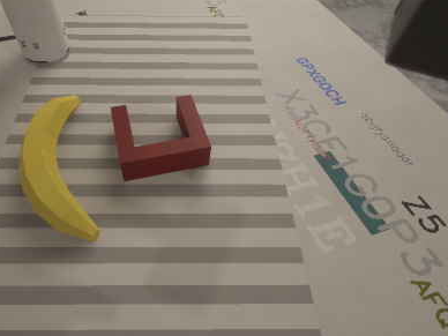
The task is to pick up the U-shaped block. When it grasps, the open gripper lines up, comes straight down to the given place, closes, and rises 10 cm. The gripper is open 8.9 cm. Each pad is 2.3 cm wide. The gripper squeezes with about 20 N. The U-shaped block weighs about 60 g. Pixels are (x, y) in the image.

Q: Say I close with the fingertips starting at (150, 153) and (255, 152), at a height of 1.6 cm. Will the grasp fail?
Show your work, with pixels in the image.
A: Way in: a finger hits the U-shaped block at (150, 144).
Answer: Yes
